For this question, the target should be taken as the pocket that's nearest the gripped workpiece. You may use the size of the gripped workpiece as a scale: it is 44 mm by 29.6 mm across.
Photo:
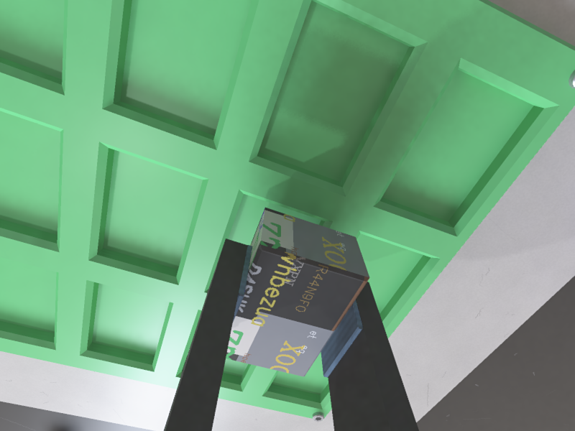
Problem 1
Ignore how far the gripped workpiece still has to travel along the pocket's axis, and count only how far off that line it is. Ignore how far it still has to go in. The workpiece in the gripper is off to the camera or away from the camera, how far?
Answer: To the camera, 4.5 mm.
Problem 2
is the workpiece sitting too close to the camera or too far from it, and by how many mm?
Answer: too close to the camera, 4.5 mm
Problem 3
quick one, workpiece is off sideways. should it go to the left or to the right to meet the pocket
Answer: to the left
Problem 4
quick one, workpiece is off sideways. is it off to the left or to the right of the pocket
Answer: to the right
